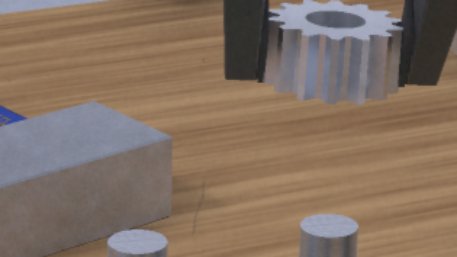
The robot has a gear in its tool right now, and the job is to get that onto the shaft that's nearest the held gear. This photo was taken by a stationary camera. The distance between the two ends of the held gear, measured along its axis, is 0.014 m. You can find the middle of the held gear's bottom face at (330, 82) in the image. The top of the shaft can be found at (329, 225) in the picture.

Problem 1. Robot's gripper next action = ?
Tilt the gear's top 2° to the left and 3° nearer to the camera, pivoting on its lower end. Shift the gear 0.9 mm to the right and 11.6 mm nearer to the camera. Then slide it straight on.
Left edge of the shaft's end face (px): (300, 224)
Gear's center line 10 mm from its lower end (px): (334, 38)
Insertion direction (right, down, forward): [-0.05, 0.93, 0.36]
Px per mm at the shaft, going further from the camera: 1.9
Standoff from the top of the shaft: 28.1 mm
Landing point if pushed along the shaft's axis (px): (325, 203)
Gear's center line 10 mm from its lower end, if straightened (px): (332, 38)
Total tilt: 3°
